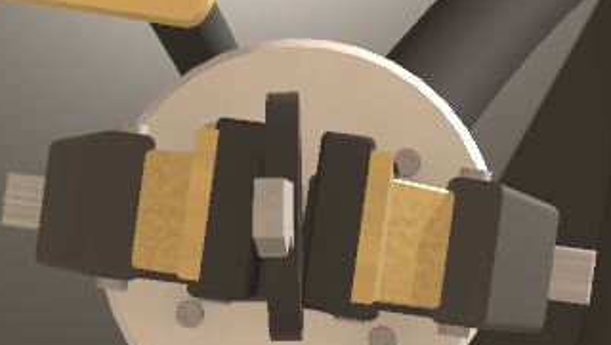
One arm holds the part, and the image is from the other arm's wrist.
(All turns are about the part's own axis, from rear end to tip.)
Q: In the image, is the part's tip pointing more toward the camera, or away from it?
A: Toward
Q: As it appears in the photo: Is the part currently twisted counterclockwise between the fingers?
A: Yes
